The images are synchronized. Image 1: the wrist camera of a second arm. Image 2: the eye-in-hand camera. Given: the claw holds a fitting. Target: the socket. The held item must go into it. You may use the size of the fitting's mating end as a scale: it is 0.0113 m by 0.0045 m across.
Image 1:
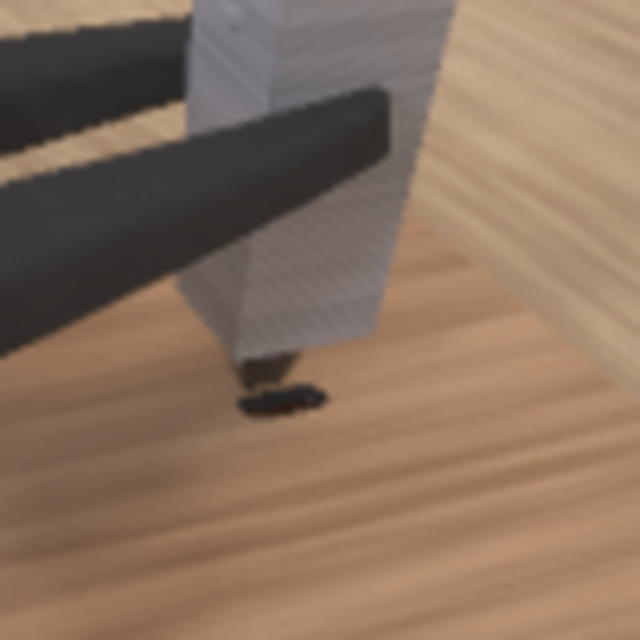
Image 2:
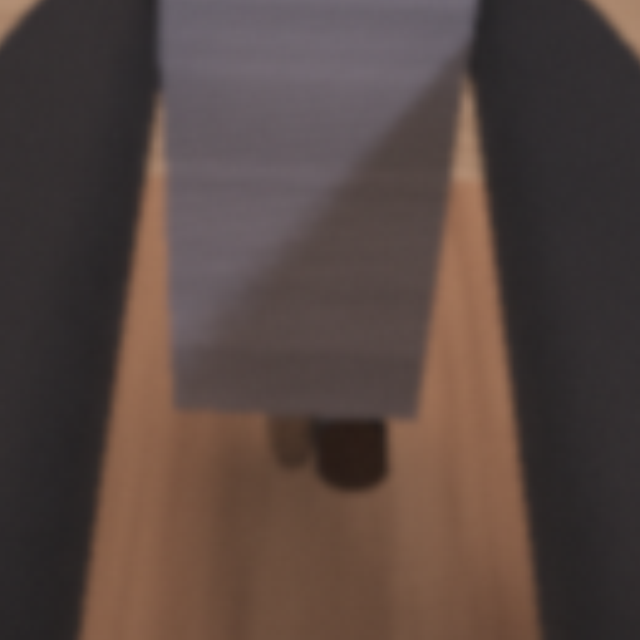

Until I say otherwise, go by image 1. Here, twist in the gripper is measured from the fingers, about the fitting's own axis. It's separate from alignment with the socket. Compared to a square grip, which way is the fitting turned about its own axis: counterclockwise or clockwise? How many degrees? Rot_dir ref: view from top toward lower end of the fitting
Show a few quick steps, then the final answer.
Across its lower end, its midline runs from (239,385) to (282,377)
Square in the fingers, that would run from (239,385) to (282,377)
So it's rolled about 0°
Answer: 0°
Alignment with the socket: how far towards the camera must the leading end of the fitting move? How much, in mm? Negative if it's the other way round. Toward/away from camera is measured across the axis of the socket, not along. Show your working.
Image 1: lower end at (261,381), socket at (282,401)
Image 2: lower end at (291,444), socket at (352,442)
Let g be the gap along the axis, d the offset away from image 1's camera, and s the offset to the right in image 1
s ≈ -3.2 mm
In image 1 it looks 2.5 mm out along the axis: 0.84 g + 0.55 d = 2.5
In image 2 it looks -5.2 mm across the axis (right is positive): -0.88 d + 0.48 s = -5.2
Solving: g = 0.2 mm, d = 4.2 mm
Answer: +4.2
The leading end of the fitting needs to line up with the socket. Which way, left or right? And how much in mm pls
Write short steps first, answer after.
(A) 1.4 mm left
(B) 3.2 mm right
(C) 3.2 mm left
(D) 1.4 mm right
Lower end at (261,381), socket at (282,401)
Gap along the axis ≈ 0.3 mm
Pushed straight in, it lands at (261,383)
Its miss has a component of 23.8 px left
Scale that way ≈ 7.4 px/mm
Offset = 23.8 / 7.4 = 3.2 mm
Answer: B
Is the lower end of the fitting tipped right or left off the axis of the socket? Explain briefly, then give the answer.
Lower end at (261,381)
50 mm back along its center line: (315,32)
If it were straight, that would be at (299,27)
The difference has a component of 16.1 px right
At about 8.52 px/mm, that's 16.1 / 8.52 = 1.9 mm
Its top leans asin(1.9 / 50) = 2° that way, so its lower end points left
Answer: left
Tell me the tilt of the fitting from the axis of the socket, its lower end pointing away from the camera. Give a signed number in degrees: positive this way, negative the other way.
+1
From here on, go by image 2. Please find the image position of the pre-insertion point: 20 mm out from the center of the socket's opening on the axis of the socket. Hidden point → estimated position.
(357,255)
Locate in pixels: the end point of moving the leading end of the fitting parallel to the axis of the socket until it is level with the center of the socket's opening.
(291,446)
